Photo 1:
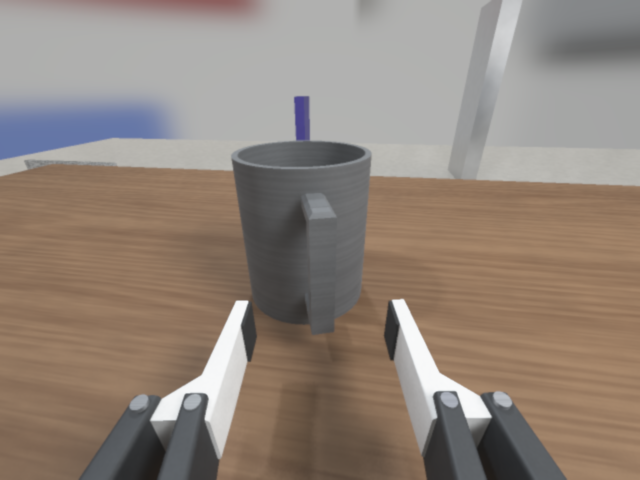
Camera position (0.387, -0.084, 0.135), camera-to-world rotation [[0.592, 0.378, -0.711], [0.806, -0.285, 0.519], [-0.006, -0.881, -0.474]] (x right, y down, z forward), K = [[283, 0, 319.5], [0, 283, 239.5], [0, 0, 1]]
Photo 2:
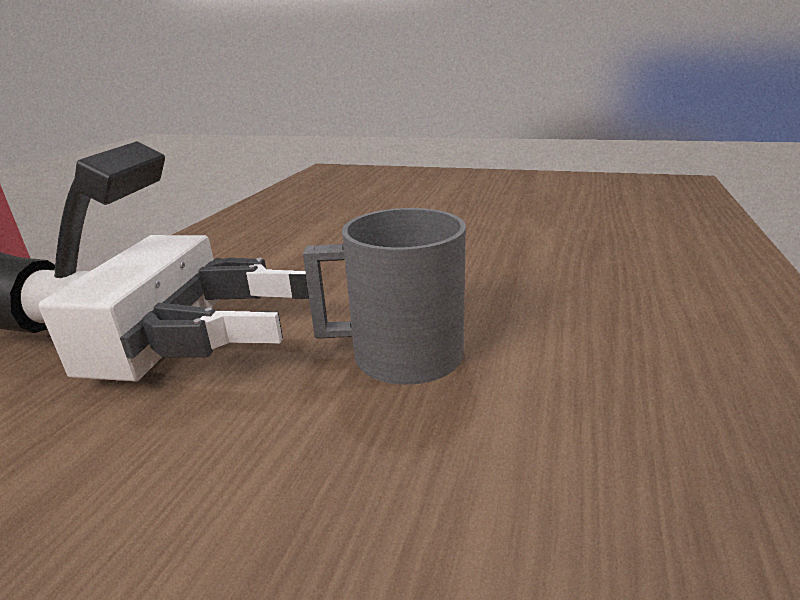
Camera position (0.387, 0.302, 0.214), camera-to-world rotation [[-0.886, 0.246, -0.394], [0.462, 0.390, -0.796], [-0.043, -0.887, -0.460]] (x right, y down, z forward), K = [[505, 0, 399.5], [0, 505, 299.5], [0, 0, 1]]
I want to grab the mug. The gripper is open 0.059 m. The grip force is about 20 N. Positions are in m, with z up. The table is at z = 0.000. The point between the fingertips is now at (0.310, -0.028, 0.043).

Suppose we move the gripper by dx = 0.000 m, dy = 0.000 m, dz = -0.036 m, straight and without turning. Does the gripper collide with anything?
Yes.

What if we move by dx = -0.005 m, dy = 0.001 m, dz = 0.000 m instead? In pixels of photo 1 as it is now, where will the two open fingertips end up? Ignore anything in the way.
(251, 312) and (378, 311)

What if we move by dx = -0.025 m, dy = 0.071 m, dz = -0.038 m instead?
(338, 296) and (422, 295)
